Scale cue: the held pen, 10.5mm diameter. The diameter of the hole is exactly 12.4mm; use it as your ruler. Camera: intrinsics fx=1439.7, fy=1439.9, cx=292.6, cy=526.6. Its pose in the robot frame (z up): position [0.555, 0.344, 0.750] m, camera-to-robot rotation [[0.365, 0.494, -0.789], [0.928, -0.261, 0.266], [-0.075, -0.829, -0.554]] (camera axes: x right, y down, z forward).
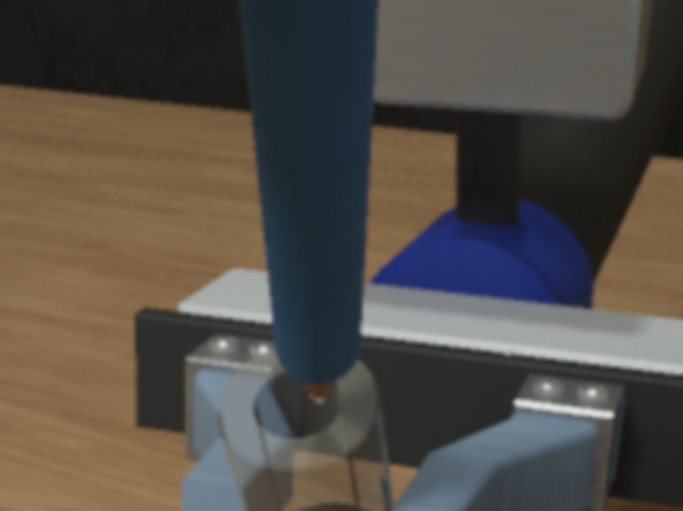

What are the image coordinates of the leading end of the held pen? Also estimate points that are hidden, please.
[319, 399]
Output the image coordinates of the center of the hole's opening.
[297, 403]
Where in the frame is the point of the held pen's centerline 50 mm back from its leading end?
[315, 231]
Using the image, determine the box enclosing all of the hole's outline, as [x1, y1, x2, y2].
[253, 369, 341, 438]
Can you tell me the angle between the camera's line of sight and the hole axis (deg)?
40°
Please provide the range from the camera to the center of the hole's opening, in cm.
19.9 cm
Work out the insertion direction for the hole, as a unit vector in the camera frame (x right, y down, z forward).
[0.13, 0.56, 0.81]
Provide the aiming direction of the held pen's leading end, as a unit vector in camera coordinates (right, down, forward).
[0.03, 0.26, 0.97]
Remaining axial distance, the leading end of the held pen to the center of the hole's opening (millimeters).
3.2 mm
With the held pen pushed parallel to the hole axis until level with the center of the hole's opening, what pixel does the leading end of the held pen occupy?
[322, 414]
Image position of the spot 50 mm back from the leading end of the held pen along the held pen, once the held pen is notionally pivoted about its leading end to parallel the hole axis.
[264, 101]
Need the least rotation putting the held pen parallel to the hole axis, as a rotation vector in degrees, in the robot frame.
[-3, -20, -3]
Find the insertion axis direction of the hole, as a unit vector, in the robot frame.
[-0.32, 0.19, -0.93]
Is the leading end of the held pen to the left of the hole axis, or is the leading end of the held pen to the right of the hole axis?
right
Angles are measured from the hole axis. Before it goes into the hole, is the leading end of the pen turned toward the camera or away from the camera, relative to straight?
away
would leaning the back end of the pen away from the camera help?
yes
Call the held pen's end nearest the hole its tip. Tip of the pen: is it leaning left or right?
Left.
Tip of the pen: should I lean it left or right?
Right.
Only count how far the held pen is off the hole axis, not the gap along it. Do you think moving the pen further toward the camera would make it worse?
Yes
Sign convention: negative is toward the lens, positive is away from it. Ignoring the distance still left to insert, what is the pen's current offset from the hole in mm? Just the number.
-2.8
